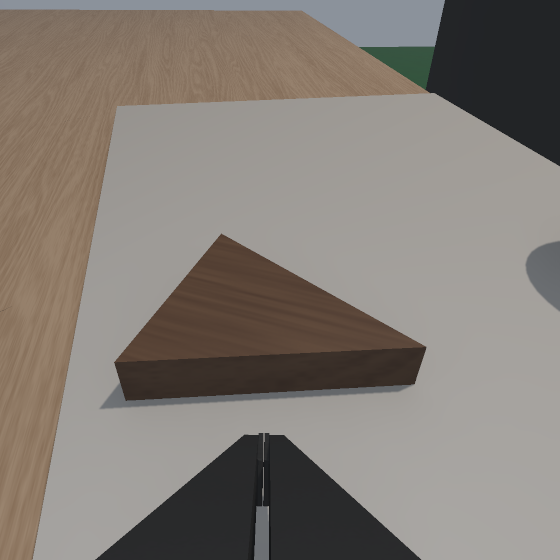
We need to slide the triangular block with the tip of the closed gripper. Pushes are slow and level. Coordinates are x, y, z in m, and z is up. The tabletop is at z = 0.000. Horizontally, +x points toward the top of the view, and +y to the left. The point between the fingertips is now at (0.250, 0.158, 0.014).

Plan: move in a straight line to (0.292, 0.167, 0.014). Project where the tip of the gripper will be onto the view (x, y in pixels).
(239, 334)

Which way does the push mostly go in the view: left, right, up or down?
up

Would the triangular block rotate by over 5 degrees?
Yes

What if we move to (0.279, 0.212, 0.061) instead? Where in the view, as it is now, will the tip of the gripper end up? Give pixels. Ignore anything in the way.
(40, 229)
